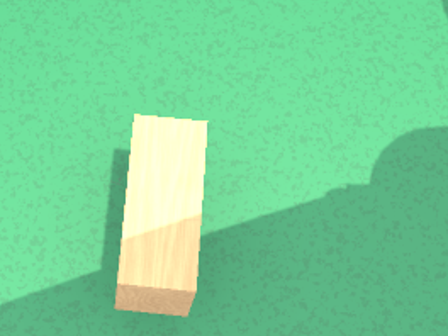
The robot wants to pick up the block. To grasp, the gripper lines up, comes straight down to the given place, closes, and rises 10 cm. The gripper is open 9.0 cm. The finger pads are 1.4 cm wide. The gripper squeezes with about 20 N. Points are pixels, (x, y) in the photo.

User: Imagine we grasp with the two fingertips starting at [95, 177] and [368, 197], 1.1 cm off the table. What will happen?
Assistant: It's held firmly, and lifts cleanly.
